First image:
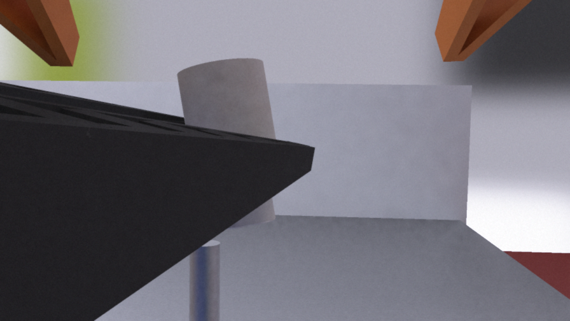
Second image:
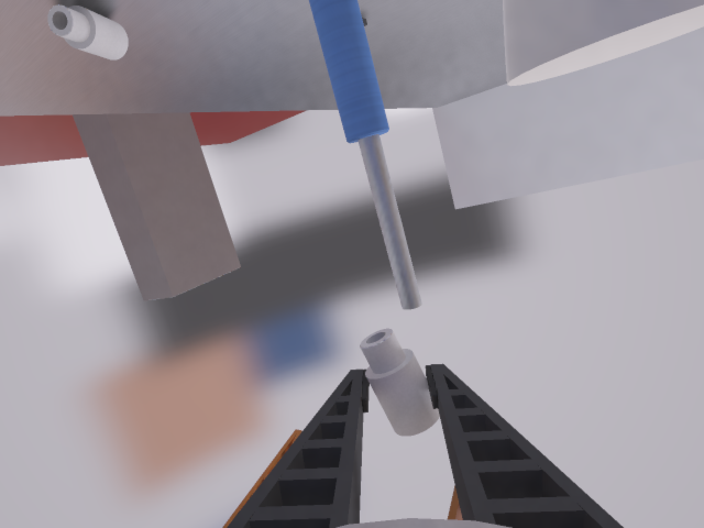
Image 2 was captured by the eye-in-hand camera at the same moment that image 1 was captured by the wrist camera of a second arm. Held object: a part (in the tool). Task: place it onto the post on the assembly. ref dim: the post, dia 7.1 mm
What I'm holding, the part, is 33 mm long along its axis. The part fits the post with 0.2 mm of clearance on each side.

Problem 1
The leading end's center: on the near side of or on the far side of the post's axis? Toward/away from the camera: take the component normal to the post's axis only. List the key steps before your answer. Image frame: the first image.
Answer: The first image: leading end at (246, 224), post at (204, 243)
The second image: leading end at (375, 337), post at (412, 305)
Let g be the gap along the axis, d the offset away from the first image's camera, and s the offset to the right in the first image
s ≈ 9.1 mm
In the first image it looks 3.8 mm out along the axis: 0.98 g + 0.21 d - 0.01 s = 3.8
In the second image it looks -14.7 mm across the axis (right is positive): 0.61 d - 0.79 s = -14.7
Solving: g = 6.6 mm, d = -12.3 mm
Answer: Near side
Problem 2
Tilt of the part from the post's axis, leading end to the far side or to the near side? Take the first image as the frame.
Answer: Near side
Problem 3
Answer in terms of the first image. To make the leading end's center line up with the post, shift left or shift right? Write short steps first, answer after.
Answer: Leading end at (246, 224), post at (204, 243)
Gap along the axis ≈ 6.7 mm
Pushed straight on, it lands at (245, 255)
Its miss has a component of 41.0 px right
Scale that way ≈ 4.52 px/mm
Offset = 41.0 / 4.52 = 9.1 mm
Answer: Left
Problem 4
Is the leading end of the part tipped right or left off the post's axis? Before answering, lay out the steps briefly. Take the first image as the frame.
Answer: Leading end at (246, 224)
30 mm back along its center line: (223, 84)
If it were straight, that would be at (247, 81)
The difference has a component of 24.5 px left
At about 4.78 px/mm, that's 24.5 / 4.78 = 5.1 mm
Its tail end leans asin(5.1 / 30) = 10° that way, so its leading end points right
Answer: Right
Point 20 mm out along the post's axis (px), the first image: (205, 157)
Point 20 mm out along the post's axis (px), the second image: (425, 357)
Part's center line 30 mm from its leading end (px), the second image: (413, 410)
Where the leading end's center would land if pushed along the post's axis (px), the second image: (370, 319)
